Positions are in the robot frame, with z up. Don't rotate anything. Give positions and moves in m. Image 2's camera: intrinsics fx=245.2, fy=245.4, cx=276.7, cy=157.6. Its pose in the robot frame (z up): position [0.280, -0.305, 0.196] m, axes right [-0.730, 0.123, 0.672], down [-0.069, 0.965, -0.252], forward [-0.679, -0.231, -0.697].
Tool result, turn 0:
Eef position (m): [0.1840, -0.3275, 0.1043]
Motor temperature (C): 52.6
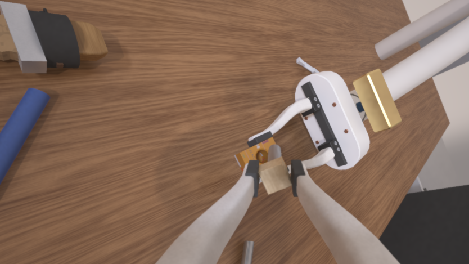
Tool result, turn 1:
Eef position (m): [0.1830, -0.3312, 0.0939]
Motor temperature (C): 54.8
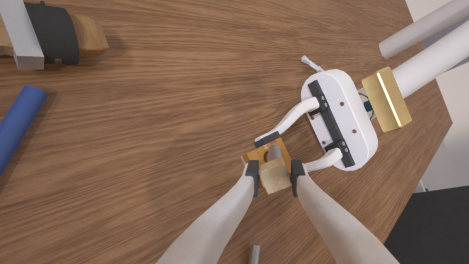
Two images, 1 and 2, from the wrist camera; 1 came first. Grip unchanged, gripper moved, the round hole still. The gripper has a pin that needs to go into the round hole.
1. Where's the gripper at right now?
[0.1830, -0.3312, 0.0939]

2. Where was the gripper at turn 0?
[0.1840, -0.3275, 0.1043]

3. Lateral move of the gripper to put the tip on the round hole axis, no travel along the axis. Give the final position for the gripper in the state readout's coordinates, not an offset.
[0.1824, -0.3268, 0.0933]
